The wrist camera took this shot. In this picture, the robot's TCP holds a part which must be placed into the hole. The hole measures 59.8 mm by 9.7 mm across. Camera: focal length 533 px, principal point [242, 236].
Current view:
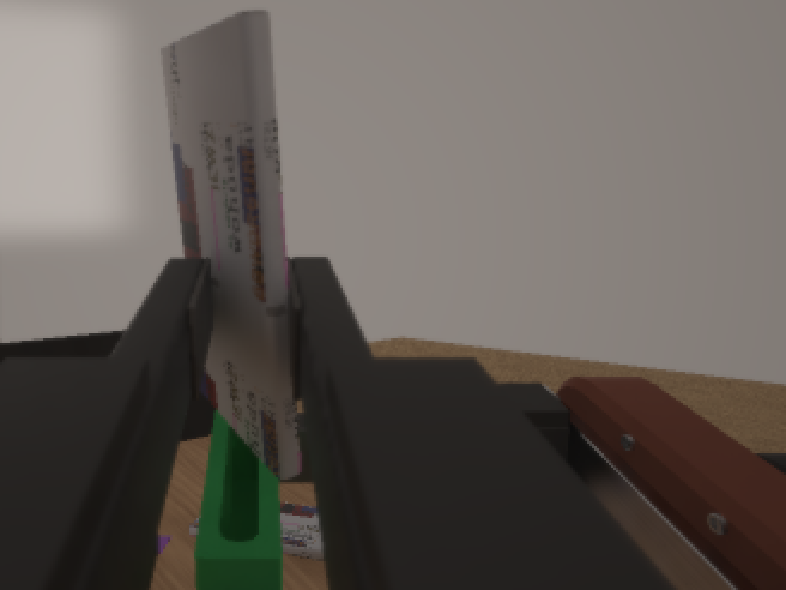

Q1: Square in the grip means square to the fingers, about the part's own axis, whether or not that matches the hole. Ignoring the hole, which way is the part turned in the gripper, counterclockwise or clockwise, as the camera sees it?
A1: It's turned counterclockwise in the gripper.
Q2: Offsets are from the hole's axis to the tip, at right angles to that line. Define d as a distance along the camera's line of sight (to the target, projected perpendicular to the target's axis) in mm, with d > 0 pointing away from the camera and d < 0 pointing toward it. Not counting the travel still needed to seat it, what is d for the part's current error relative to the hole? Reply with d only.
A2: 8.0
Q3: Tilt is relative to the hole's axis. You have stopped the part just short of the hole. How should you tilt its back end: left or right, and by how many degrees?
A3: Right, 4°
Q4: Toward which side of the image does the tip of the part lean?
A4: Right
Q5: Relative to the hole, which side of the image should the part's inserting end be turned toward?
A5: Left
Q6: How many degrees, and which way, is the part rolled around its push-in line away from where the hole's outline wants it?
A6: 28° counterclockwise.
